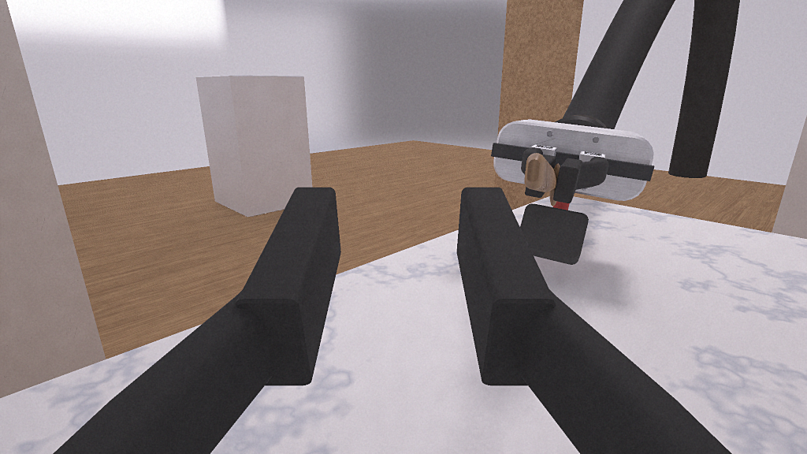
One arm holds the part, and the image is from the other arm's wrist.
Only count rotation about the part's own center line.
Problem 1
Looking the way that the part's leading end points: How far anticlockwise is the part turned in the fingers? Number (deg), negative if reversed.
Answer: -6
